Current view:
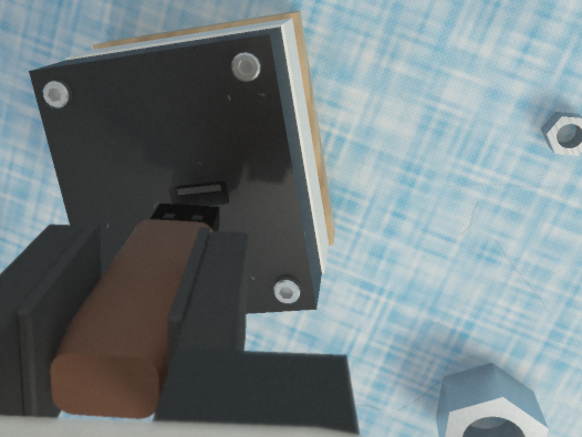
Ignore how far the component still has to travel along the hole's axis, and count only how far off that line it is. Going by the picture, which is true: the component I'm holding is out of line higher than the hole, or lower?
lower

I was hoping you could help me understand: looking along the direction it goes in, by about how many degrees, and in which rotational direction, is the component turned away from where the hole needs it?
12° clockwise

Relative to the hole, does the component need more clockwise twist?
No.

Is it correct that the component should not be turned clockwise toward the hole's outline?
Yes

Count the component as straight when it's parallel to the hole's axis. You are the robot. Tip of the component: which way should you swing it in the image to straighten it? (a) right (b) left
a
